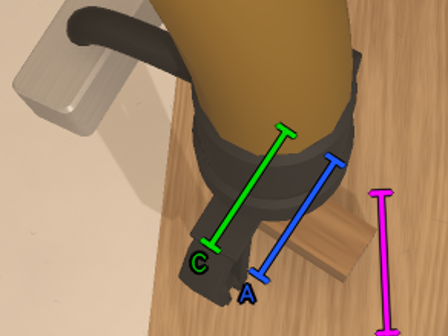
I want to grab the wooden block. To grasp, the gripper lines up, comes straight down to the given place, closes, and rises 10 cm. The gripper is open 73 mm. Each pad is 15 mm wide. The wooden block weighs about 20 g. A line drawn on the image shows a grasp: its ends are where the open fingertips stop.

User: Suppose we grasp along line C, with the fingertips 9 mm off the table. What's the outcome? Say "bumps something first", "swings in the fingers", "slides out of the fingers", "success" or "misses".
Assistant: misses
